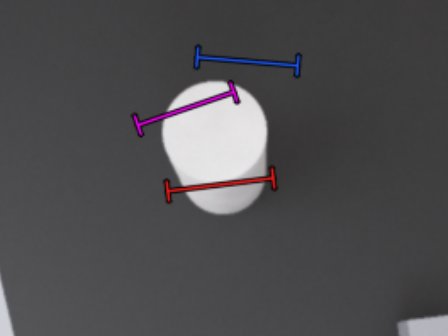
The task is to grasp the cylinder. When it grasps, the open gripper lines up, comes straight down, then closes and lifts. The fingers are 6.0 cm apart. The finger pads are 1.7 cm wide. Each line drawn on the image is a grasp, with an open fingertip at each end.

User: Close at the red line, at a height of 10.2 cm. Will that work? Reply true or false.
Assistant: false
